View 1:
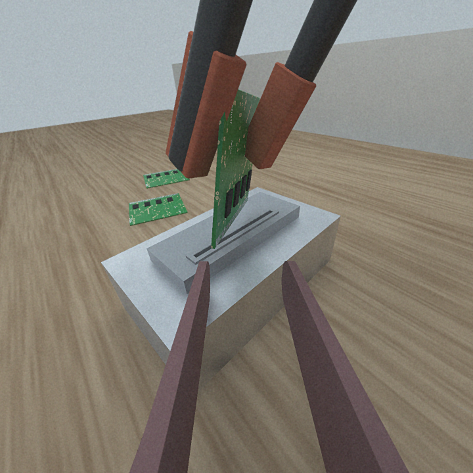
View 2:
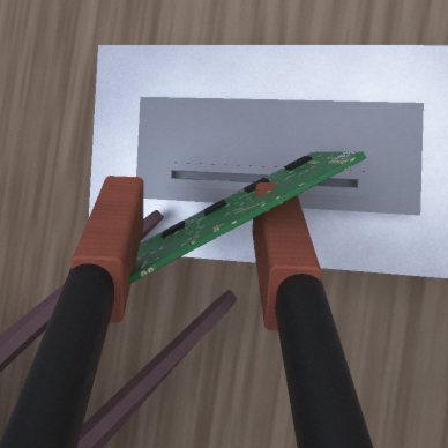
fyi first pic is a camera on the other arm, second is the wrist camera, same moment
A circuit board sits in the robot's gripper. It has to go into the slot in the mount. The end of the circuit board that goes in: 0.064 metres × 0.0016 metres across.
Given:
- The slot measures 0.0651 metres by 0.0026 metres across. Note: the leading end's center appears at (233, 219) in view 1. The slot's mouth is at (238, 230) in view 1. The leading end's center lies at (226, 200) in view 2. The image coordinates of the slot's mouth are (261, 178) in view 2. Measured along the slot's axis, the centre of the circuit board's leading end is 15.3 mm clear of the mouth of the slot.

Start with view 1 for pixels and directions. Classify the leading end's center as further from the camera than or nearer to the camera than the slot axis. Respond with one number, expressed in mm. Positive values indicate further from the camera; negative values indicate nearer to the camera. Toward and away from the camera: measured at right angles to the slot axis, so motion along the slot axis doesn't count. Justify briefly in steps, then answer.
Leading end at (233, 219), slot at (238, 230)
Gap along the axis ≈ 15.3 mm
Pushed straight in, it lands at (234, 242)
Its miss has a component of 11.8 px nearer to the camera
Scale that way ≈ 0.98 px/mm
Offset = 11.8 / 0.98 = 12.0 mm
Final answer: -12.0
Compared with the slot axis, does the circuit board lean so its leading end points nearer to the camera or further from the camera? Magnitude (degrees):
nearer, 6 degrees
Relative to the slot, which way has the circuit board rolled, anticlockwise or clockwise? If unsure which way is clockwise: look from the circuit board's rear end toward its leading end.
anticlockwise
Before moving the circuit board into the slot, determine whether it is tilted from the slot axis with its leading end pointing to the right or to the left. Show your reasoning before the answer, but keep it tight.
Leading end at (233, 219)
50 mm back along its center line: (245, 113)
If it were straight, that would be at (226, 114)
The difference has a component of 19.0 px to the right
At about 2.39 px/mm, that's 19.0 / 2.39 = 7.9 mm
Its rear end leans asin(7.9 / 50) = 9° that way, so its leading end points to the left
Final answer: left
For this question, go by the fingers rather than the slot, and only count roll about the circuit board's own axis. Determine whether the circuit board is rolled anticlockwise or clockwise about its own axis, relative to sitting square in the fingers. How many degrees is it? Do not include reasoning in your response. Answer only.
anticlockwise, 31 degrees
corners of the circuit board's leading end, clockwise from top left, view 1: (244, 201), (247, 201), (215, 248), (211, 247)
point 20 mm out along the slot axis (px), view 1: (236, 201)
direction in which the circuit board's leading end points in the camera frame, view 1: [-0.11, 0.87, 0.48]
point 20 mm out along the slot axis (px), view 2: (256, 179)
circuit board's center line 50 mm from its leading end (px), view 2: (236, 218)
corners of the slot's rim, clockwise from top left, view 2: (172, 170), (356, 179), (356, 187), (171, 177)
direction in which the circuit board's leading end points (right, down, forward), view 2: [0.01, 0.02, 1.00]
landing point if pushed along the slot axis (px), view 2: (232, 198)
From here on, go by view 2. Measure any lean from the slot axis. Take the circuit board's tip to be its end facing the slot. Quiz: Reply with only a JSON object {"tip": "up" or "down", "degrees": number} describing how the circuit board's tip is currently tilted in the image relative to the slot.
{"tip": "up", "degrees": 2}
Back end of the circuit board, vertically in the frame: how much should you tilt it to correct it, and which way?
2°, up
